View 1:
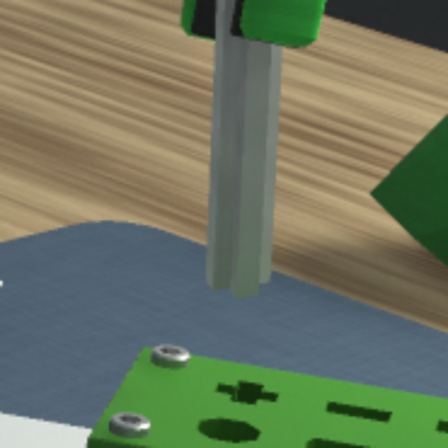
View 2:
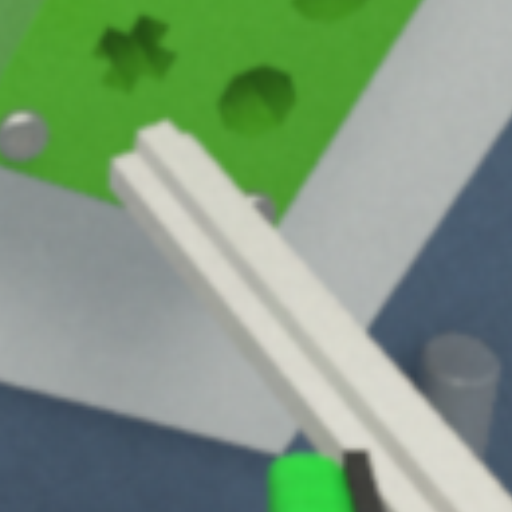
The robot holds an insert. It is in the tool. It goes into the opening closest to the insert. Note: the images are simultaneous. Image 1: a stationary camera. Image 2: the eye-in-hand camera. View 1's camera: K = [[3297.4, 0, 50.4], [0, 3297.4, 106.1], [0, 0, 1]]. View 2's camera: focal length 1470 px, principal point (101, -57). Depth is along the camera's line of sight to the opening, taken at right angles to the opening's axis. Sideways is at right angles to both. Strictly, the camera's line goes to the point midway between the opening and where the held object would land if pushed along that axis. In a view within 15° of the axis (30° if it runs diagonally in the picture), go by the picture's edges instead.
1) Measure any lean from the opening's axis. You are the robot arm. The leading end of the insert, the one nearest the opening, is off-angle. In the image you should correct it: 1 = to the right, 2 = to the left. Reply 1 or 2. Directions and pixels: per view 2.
1
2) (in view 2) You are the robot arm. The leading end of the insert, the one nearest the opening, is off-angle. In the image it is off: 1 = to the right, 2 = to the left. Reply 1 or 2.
2
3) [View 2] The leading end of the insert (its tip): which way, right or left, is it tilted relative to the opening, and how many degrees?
Left, 10°
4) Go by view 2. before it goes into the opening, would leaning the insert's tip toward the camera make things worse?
yes
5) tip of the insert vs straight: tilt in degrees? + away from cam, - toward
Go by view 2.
-16°
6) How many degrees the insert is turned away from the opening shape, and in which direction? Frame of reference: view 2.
29° counterclockwise
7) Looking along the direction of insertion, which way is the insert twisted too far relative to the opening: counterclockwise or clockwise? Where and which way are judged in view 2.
counterclockwise
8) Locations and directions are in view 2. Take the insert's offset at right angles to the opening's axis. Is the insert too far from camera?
Yes
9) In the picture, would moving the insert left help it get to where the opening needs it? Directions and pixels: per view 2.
No
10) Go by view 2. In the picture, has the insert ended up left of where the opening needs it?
Yes
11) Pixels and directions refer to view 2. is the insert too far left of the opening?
yes
